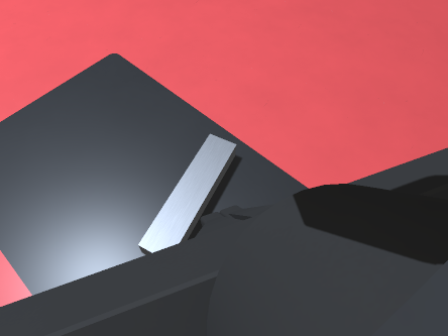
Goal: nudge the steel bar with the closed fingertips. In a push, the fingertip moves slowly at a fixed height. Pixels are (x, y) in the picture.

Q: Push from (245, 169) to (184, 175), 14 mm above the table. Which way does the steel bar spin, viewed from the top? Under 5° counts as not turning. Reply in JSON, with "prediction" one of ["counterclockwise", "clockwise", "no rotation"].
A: {"prediction": "counterclockwise"}
